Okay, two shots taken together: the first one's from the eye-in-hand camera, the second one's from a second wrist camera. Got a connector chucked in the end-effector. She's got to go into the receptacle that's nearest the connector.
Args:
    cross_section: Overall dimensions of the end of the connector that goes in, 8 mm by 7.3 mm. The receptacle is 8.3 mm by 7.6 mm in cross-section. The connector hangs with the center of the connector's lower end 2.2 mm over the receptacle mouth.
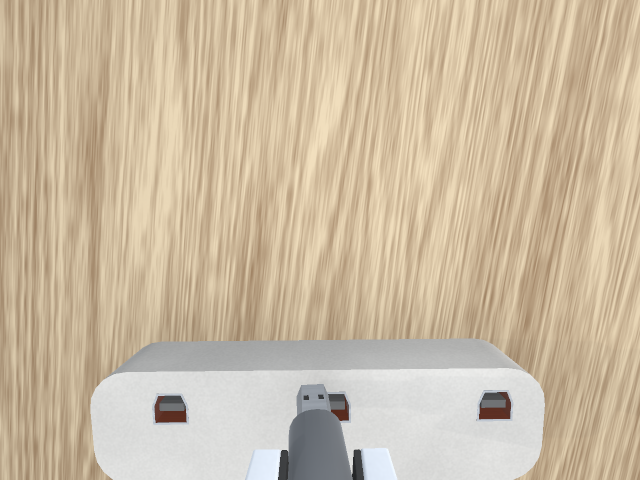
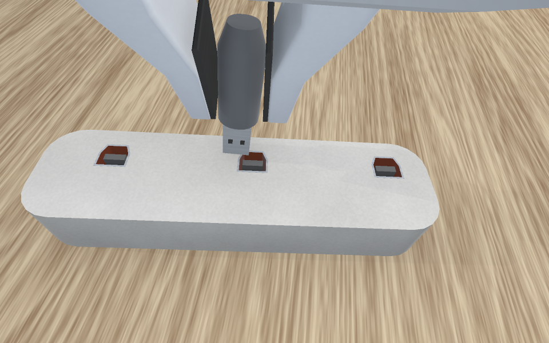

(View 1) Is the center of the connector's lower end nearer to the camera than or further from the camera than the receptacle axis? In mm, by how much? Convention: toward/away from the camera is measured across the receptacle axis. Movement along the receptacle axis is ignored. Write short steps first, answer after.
View 1: tip at (312, 397), receptacle at (333, 407)
View 2: tip at (236, 145), receptacle at (252, 161)
Let g be the gap along the axis, d the offset away from view 1's camera, and s the offset to the right in view 1
s ≈ -5.3 mm
In view 1 it looks -2.5 mm out along the axis: 0.56 g + 0.83 d + 0.04 s = -2.5
In view 2 it looks 4.8 mm out along the axis: 0.64 g - 0.77 d - 0.02 s = 4.8
Solving: g = 2.2 mm, d = -4.3 mm
So: 4.3 mm nearer
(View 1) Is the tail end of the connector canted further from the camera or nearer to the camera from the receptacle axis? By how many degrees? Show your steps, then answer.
If it were straight, the connector would be seen about 33° from end-on
It's seen about 32° from end-on
Its tail end leans 33 - 32 = 1° nearer to the camera, so its tip points further from the camera
So: 1° nearer
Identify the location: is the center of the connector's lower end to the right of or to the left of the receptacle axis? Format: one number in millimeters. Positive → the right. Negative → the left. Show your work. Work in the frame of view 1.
Tip at (312, 397), receptacle at (333, 407)
Gap along the axis ≈ 2.2 mm
Pushed straight in, it lands at (312, 392)
Its miss has a component of 20.1 px to the left
Scale that way ≈ 3.81 px/mm
Offset = 20.1 / 3.81 = 5.3 mm
So: -5.3
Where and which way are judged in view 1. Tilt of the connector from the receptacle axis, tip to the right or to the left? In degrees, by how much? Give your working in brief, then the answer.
Tip at (312, 397)
20 mm back along its center line: (318, 458)
If it were straight, that would be at (310, 459)
The difference has a component of 7.5 px to the right
At about 5.19 px/mm, that's 7.5 / 5.19 = 1.4 mm
Its tail end leans asin(1.4 / 20) = 4° that way, so its tip points to the left
So: 4° left
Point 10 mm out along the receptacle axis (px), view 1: (334, 434)
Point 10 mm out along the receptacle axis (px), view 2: (253, 139)
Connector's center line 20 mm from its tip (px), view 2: (239, 95)
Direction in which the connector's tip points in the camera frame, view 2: [-0.13, 0.61, 0.78]
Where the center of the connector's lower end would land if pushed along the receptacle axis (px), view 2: (236, 150)
